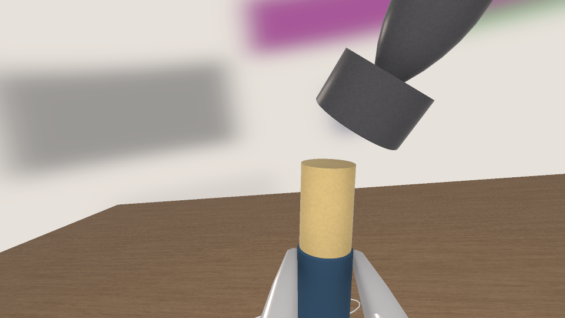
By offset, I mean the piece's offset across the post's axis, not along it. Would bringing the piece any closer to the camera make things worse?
Yes
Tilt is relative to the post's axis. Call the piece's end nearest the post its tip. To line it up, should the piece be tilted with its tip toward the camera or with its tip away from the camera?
Tilt it 10° with its tip toward the camera.
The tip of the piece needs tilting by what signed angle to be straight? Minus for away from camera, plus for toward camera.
+10°
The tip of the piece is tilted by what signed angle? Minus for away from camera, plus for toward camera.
-10°
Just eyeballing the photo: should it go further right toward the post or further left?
It should go further left.
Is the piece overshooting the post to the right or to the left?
right
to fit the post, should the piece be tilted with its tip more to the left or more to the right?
right
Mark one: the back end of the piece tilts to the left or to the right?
right
